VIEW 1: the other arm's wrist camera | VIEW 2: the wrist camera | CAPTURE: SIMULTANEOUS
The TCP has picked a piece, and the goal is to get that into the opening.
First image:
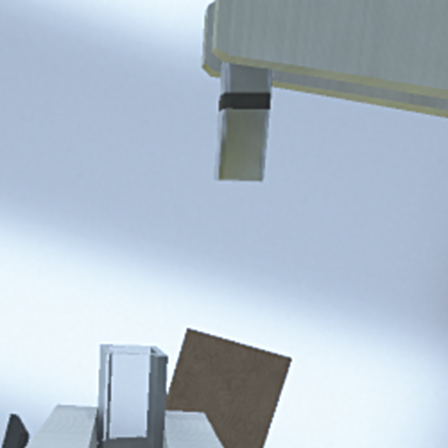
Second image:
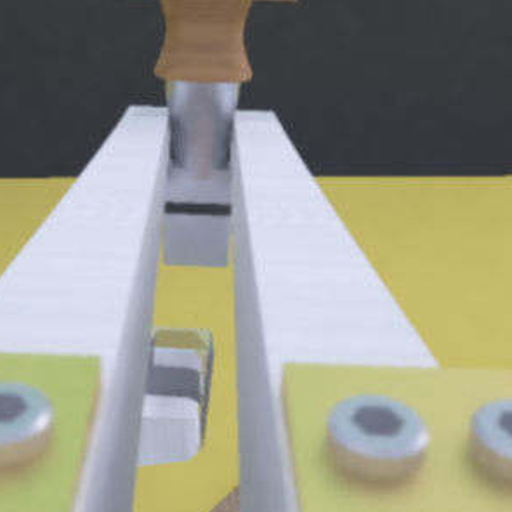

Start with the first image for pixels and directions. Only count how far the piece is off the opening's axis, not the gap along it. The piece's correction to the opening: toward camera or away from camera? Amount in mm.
Toward camera, 2.8 mm.

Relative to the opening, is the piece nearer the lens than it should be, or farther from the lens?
Farther

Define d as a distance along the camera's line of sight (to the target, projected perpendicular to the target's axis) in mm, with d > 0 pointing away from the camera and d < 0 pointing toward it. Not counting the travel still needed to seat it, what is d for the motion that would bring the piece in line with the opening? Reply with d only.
-2.8

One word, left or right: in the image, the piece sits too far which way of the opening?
right

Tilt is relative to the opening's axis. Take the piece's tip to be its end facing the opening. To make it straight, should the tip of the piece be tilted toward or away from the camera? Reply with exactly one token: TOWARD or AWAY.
TOWARD
